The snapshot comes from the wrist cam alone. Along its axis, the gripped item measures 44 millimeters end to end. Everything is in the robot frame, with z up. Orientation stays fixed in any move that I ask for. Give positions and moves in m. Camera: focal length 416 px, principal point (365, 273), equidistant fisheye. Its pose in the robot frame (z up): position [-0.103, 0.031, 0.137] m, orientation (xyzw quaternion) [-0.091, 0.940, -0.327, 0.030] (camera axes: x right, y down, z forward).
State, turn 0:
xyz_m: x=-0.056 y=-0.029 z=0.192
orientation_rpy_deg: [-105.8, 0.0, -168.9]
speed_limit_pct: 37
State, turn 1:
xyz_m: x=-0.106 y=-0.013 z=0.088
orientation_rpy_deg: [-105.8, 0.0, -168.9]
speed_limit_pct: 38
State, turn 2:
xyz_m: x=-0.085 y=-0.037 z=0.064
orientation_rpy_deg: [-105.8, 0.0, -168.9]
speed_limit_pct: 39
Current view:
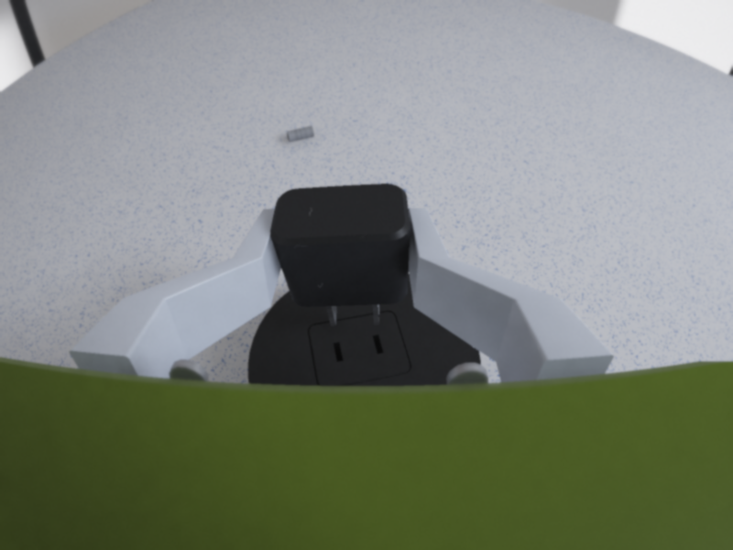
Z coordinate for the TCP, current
0.064 m
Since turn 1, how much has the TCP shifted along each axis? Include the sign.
x=0.021 y=-0.024 z=-0.024
